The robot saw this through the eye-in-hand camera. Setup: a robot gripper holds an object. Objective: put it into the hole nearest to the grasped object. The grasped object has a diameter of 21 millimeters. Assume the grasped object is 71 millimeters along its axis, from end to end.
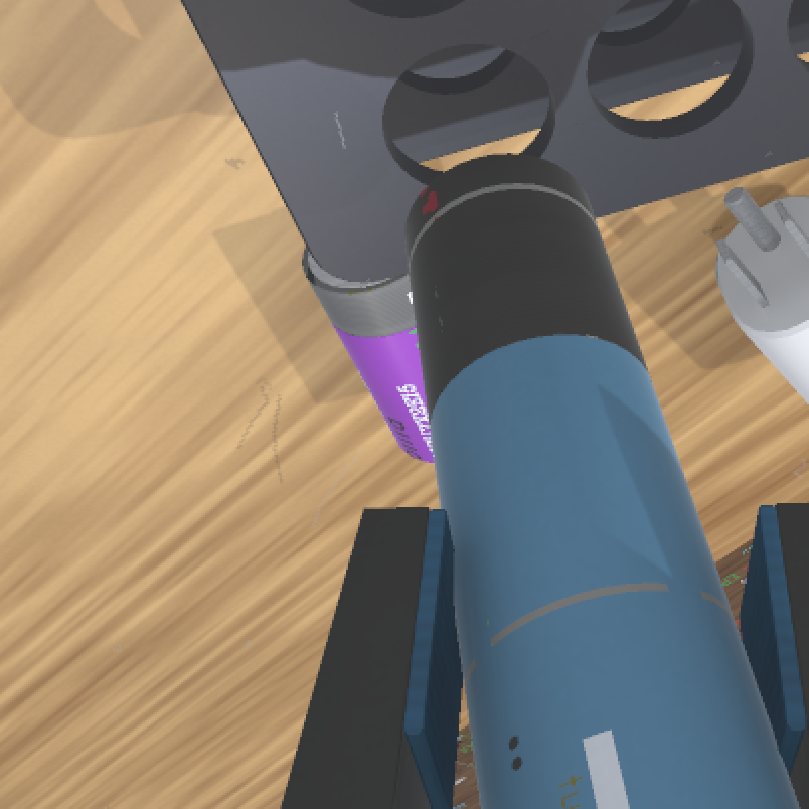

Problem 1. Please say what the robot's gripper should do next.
It's lined up and straight, so guide it straight in.
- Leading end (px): (499, 230)
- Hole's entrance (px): (470, 122)
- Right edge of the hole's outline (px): (554, 103)
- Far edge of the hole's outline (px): (486, 190)
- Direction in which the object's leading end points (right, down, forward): [-0.21, -0.67, 0.71]
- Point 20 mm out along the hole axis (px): (493, 219)
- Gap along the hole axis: 22.1 mm
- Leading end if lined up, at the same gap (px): (495, 230)
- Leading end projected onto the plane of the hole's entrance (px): (473, 121)
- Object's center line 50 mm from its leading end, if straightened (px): (594, 627)
